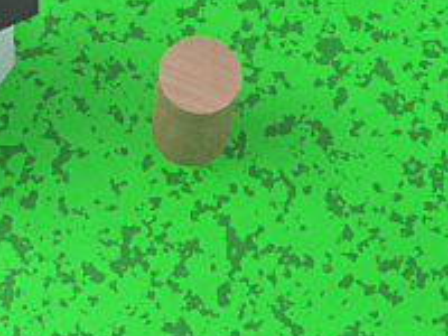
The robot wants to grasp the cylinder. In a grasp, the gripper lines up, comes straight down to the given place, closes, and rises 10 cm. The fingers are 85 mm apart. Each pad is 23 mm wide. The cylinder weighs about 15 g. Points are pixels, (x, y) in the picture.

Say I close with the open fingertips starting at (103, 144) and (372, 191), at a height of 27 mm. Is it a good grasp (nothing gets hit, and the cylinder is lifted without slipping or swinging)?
No
